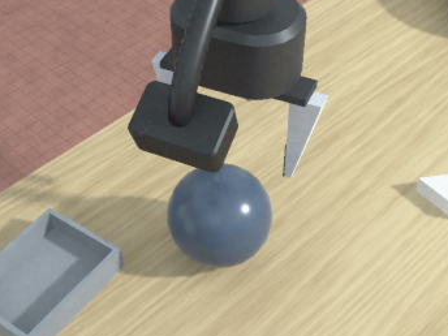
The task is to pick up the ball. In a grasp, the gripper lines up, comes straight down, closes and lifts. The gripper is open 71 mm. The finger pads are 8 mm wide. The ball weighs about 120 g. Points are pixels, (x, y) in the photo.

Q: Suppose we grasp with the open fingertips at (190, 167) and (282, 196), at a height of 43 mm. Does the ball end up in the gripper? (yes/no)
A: no
